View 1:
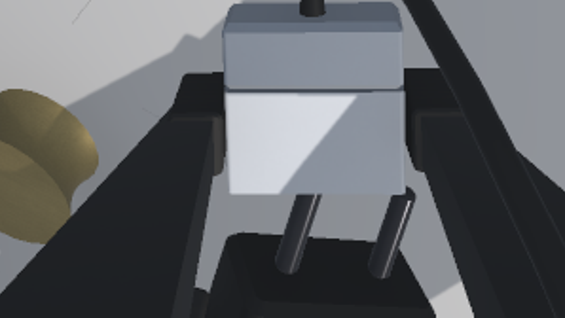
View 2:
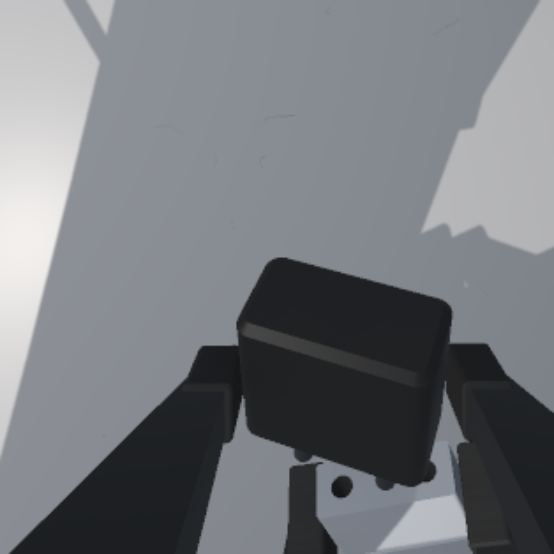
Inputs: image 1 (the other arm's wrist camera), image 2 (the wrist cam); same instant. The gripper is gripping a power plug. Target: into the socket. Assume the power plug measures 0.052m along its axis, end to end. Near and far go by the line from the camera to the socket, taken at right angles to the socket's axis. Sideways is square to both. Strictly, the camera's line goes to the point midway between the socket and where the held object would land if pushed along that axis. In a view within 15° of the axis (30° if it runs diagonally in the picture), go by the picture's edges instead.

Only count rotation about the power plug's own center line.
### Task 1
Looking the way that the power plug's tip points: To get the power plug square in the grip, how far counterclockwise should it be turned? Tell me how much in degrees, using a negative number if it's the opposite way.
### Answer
+20
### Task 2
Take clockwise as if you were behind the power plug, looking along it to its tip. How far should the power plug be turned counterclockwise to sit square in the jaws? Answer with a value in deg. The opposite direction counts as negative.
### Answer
+20
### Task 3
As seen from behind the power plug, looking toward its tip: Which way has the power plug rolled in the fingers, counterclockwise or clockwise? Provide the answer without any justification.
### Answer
Clockwise
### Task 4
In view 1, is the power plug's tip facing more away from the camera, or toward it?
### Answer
Toward
